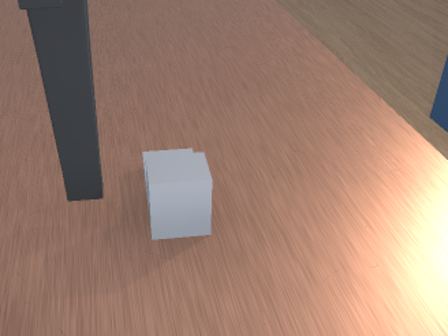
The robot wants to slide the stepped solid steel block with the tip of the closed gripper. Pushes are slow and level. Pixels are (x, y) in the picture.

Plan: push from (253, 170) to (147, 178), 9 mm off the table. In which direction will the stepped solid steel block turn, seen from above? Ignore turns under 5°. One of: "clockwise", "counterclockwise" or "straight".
counterclockwise
